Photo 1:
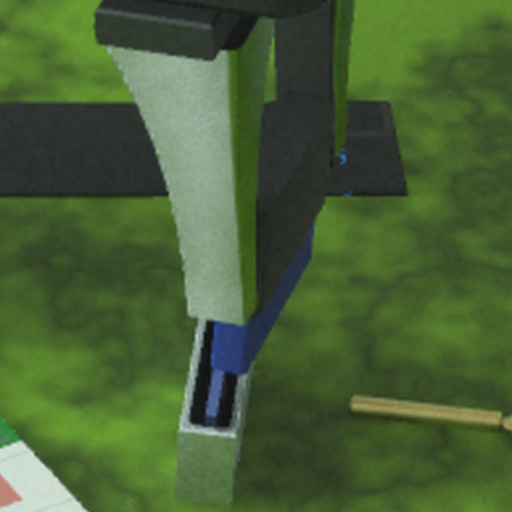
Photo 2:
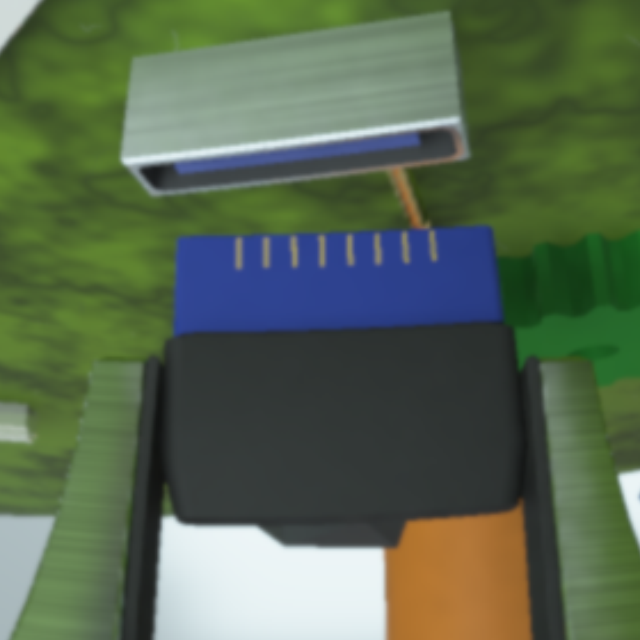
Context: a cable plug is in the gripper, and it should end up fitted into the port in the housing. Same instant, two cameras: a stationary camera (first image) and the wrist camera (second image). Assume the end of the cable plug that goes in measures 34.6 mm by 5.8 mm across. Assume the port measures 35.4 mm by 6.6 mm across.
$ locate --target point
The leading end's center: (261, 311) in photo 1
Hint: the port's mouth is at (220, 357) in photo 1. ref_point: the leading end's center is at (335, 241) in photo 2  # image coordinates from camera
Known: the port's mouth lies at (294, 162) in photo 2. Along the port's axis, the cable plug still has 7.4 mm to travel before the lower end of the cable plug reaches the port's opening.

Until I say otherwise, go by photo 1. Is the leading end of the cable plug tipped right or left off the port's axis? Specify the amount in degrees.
left, 1°
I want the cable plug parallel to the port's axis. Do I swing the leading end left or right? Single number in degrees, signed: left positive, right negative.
-1
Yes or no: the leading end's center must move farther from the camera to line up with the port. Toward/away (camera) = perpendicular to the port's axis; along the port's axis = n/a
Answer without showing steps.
no
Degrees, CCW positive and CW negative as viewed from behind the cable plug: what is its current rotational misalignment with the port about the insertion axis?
-13°
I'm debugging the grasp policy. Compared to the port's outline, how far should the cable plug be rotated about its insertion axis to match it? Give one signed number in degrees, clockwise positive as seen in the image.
-13°
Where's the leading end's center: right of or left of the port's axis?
right
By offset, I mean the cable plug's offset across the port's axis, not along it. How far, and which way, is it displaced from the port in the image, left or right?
6 mm right
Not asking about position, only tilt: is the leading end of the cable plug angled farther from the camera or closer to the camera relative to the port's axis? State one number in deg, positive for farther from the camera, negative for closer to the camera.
-1
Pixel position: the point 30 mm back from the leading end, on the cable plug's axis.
(278, 153)
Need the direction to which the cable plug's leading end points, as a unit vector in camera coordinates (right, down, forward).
[-0.02, 0.80, 0.60]
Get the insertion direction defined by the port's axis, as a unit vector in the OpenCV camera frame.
[0.00, 0.79, 0.61]
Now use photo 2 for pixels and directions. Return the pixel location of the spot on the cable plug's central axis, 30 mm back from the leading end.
(347, 512)
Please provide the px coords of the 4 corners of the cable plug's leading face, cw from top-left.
(175, 235), (494, 223), (487, 244), (183, 255)
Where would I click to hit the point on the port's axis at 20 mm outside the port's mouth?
(294, 336)
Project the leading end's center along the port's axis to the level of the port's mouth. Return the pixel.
(334, 182)
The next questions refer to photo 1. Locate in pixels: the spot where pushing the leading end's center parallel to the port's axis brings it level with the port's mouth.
(258, 349)
